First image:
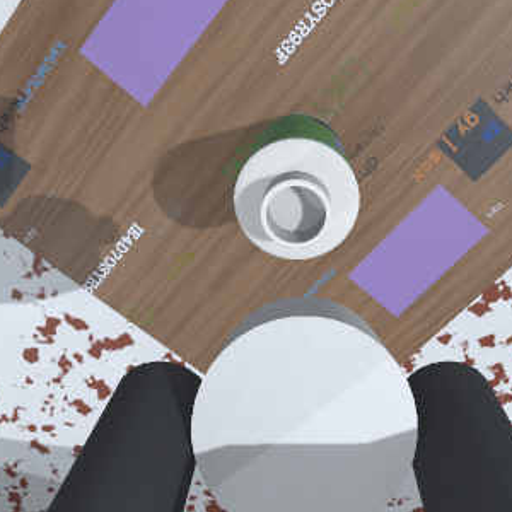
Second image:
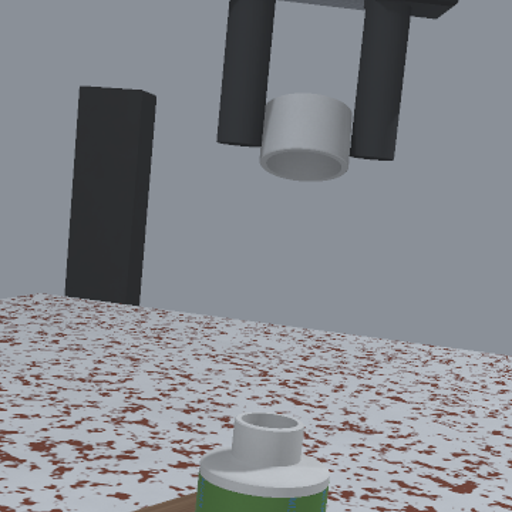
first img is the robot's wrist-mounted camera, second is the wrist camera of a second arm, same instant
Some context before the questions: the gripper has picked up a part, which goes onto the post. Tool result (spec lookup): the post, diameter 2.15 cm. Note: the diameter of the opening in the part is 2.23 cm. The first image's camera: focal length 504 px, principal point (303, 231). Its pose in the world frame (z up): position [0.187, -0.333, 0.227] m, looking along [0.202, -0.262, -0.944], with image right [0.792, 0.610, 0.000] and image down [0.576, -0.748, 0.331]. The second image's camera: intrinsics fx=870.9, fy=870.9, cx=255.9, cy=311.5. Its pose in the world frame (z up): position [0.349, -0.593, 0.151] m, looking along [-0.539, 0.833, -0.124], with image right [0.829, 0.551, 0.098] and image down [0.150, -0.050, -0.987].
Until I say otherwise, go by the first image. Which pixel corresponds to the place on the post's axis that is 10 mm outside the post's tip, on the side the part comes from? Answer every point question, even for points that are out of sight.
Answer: (295, 226)
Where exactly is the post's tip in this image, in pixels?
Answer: (296, 215)
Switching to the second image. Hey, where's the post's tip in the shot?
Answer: (269, 420)
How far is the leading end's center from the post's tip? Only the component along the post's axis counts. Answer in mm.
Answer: 77.8 mm
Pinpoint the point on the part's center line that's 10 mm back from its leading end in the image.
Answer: (306, 134)
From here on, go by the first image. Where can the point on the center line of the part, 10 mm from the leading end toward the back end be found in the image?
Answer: (303, 408)
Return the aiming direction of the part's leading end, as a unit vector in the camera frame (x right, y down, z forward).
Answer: [-0.02, -0.01, 1.00]
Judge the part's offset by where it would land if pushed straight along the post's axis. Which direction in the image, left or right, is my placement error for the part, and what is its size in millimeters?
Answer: Right, 2.2 mm
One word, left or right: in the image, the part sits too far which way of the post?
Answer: right
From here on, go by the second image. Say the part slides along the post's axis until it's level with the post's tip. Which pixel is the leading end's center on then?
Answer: (277, 422)
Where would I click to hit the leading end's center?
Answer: (303, 166)
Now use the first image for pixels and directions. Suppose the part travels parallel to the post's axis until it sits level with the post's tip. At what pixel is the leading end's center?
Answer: (303, 221)
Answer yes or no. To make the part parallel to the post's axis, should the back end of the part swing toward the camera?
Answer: No
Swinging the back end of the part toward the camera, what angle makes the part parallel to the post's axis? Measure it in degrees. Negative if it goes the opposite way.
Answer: -18.8
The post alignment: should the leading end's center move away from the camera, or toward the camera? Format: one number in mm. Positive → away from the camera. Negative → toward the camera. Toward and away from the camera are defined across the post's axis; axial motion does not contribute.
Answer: -1.8
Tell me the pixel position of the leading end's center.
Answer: (302, 383)
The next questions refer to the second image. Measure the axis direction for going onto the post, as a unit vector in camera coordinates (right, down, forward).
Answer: [-0.10, 0.99, 0.12]
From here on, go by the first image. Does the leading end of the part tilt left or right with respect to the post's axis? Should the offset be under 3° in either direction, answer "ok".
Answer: ok
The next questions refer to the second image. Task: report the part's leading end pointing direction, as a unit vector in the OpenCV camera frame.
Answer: [-0.09, 0.98, -0.20]
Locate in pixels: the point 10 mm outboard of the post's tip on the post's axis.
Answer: (272, 388)
